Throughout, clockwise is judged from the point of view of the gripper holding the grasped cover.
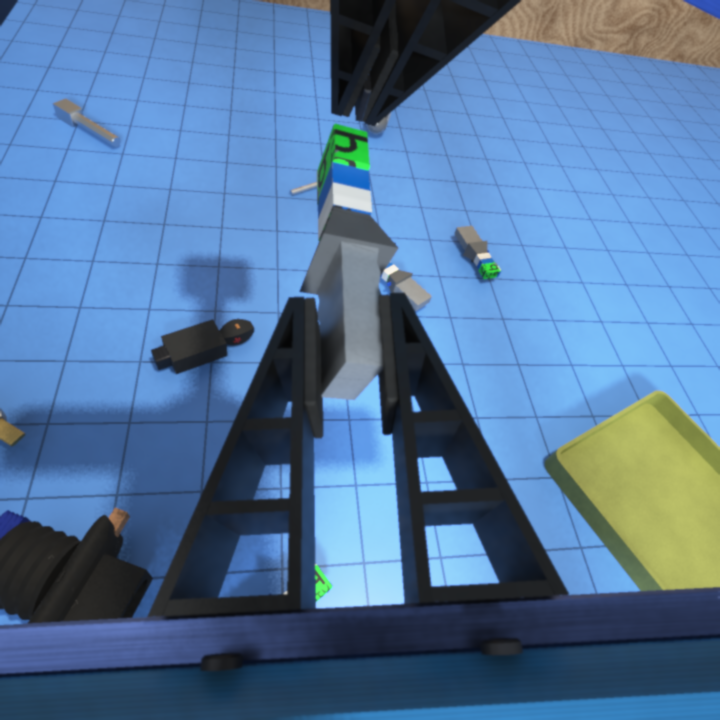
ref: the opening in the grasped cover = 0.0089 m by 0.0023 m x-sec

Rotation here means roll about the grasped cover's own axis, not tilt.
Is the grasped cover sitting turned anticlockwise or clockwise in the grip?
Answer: Clockwise

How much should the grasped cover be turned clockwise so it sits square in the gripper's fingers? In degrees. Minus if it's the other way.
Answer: -19.6
